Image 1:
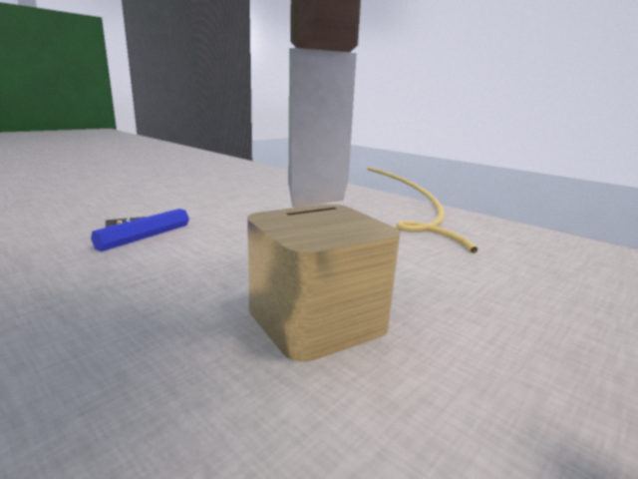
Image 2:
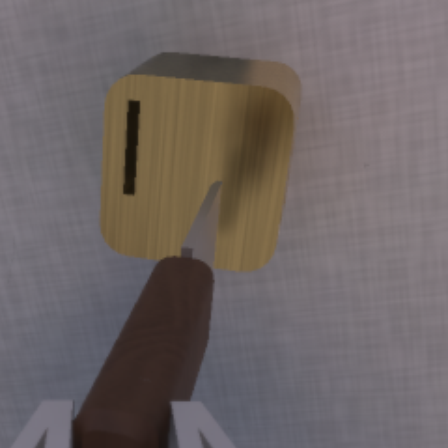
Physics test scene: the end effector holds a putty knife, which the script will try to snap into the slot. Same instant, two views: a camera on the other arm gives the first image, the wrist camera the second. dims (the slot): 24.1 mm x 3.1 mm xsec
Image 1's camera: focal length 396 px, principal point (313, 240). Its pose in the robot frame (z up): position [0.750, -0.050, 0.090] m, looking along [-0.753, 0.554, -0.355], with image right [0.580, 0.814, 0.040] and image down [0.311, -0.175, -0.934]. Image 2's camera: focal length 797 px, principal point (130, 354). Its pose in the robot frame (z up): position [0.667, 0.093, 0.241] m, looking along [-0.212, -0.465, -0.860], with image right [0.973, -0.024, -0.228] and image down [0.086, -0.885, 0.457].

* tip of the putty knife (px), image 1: (318, 203)
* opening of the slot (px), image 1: (312, 211)
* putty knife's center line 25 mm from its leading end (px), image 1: (321, 129)
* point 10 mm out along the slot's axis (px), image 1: (313, 188)
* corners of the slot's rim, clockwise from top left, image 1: (285, 213), (333, 207), (337, 208), (288, 215)
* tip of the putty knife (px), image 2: (215, 221)
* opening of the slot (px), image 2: (131, 149)
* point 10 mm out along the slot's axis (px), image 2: (122, 158)
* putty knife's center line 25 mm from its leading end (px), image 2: (200, 259)
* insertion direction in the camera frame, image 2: [0.23, -0.46, 0.86]
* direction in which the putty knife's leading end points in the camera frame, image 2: [0.22, -0.47, 0.85]
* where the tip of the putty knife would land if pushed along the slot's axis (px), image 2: (221, 208)
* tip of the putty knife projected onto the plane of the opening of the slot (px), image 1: (317, 233)

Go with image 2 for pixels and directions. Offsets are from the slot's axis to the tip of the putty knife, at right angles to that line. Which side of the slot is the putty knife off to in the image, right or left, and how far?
Right, 24 mm

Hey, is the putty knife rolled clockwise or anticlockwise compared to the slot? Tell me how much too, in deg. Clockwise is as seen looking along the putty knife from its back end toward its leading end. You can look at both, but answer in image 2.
1° anticlockwise

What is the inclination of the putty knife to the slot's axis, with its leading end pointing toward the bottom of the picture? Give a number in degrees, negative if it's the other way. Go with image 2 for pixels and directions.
-1

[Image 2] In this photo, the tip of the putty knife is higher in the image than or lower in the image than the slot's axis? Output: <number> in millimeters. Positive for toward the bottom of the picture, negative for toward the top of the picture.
14

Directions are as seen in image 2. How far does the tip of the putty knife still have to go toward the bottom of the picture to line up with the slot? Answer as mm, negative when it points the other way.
-14

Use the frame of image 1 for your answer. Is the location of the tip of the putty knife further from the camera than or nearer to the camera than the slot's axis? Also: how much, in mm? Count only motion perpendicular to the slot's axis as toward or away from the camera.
27 mm nearer
